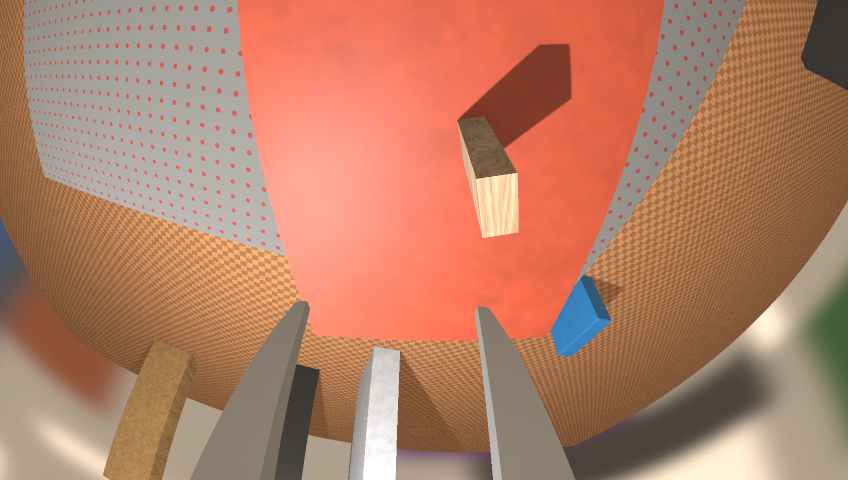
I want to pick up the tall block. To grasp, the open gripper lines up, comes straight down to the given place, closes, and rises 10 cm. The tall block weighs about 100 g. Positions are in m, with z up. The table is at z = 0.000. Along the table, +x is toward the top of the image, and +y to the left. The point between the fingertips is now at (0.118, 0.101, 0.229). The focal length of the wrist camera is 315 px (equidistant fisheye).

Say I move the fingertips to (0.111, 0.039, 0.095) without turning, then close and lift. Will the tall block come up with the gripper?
Yes.
